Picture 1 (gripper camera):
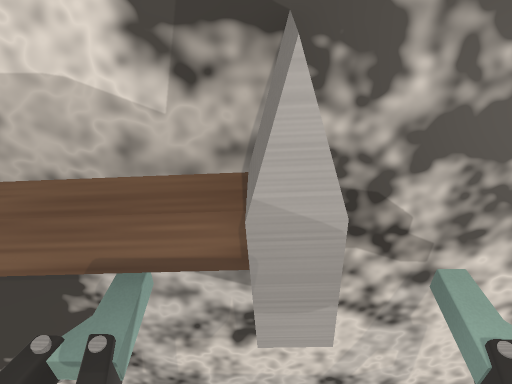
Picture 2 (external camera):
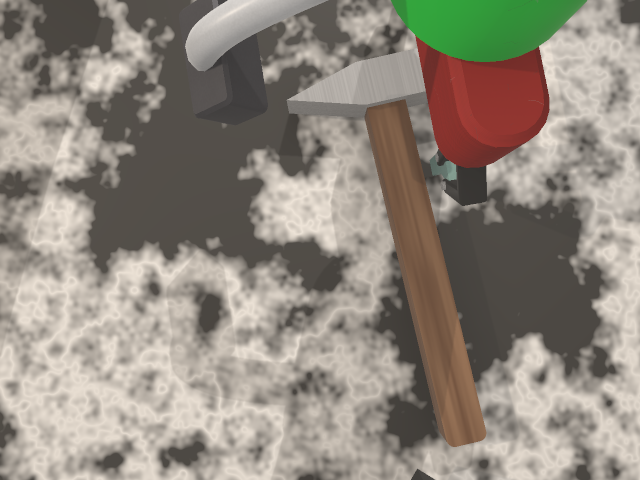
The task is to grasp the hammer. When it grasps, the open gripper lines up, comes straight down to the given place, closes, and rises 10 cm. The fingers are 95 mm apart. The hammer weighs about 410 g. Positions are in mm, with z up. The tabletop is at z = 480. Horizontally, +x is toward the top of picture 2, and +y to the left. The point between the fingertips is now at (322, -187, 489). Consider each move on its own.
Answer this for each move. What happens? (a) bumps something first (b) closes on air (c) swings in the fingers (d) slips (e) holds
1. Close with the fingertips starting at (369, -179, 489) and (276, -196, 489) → e
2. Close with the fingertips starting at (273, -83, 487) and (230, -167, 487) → a
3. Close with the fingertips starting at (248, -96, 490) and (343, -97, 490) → b
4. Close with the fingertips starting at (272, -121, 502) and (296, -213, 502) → b
